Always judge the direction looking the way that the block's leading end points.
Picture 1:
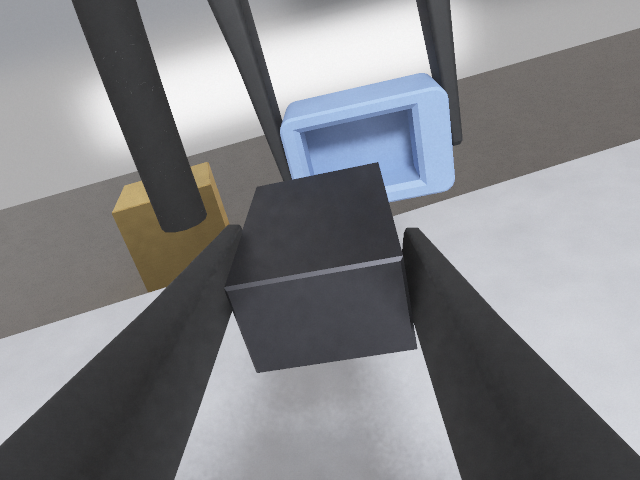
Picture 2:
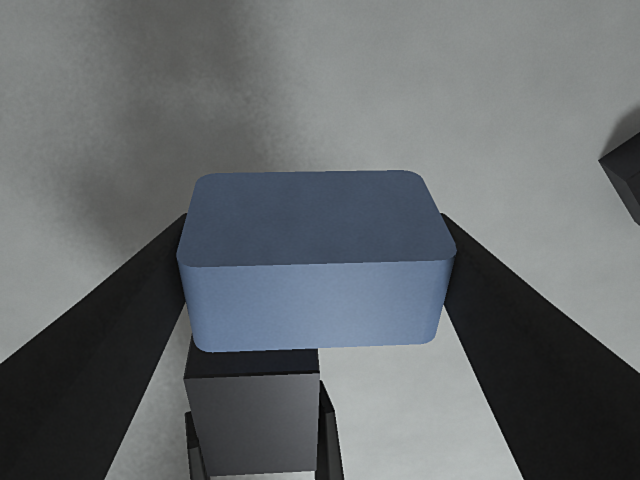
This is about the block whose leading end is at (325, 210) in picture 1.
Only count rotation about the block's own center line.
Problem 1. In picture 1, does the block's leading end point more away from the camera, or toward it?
Away
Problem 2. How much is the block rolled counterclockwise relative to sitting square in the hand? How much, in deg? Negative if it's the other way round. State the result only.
13.1
